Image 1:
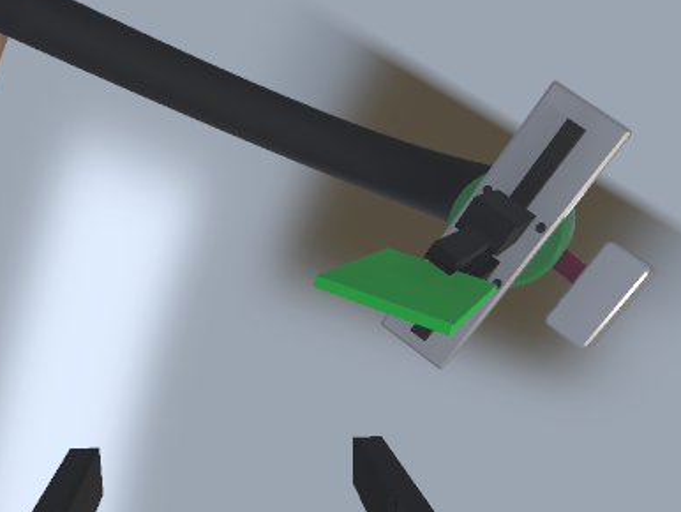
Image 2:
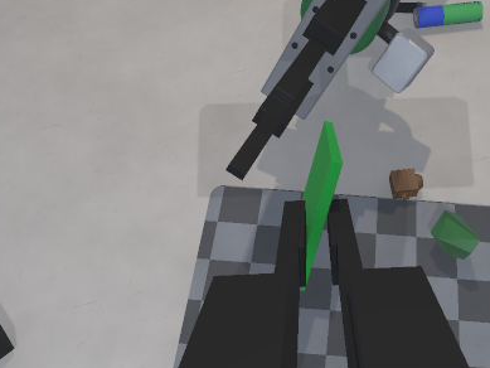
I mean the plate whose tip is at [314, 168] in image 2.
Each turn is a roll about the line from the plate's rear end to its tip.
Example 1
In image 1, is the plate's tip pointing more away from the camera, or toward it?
Toward
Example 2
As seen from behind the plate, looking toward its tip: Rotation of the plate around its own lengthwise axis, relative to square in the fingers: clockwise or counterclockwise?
Clockwise
